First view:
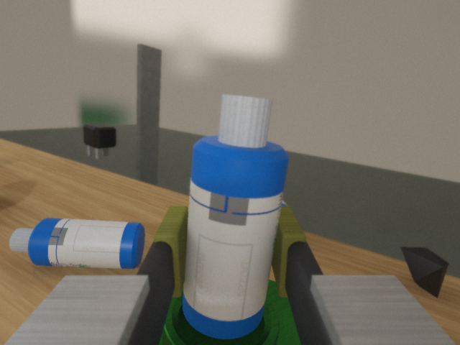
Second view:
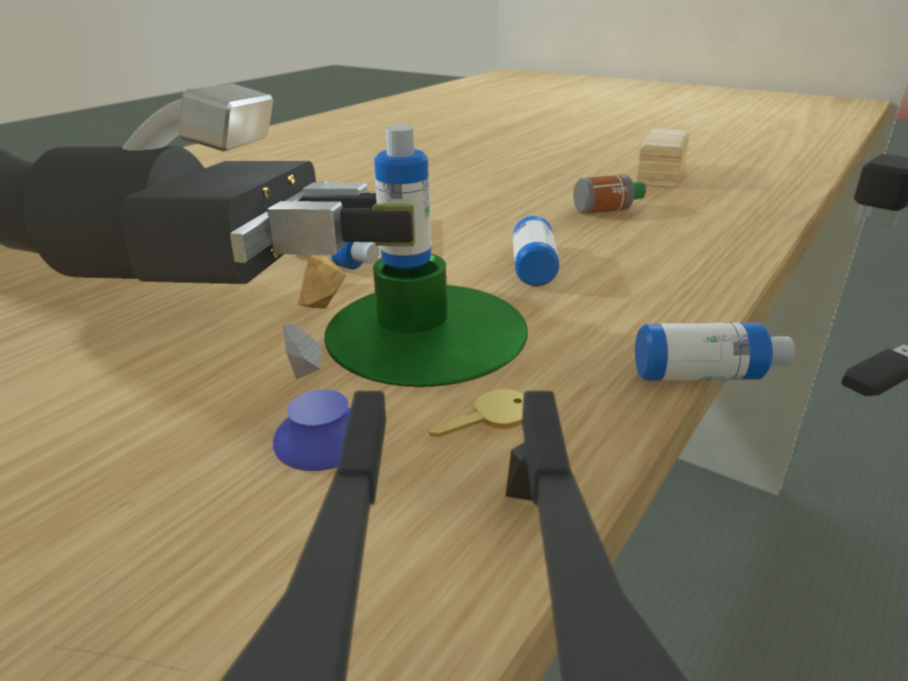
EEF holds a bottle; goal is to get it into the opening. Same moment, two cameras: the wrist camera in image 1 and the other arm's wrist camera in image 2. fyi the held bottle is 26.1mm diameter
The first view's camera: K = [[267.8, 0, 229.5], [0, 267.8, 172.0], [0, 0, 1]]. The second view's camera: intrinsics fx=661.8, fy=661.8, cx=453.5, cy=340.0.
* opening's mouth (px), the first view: [222, 311]
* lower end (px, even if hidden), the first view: [222, 309]
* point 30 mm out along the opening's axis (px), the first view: [231, 231]
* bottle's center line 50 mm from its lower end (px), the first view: [239, 160]
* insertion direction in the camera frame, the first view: [-0.10, 0.96, 0.27]
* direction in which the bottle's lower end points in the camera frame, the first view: [-0.10, 0.96, 0.27]
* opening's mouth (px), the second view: [409, 264]
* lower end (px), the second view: [406, 260]
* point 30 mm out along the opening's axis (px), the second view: [406, 209]
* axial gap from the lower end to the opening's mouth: 2.4 mm
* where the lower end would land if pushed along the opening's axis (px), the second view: [406, 264]
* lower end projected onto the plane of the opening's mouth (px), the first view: [221, 315]
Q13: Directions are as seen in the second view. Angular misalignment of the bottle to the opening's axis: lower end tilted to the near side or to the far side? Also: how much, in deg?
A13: 0 deg
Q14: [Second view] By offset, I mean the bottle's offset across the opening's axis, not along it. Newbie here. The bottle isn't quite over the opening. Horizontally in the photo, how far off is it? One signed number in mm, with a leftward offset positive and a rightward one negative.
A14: +1.4 mm
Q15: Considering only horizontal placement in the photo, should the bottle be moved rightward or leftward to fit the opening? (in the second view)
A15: It should be moved rightward.
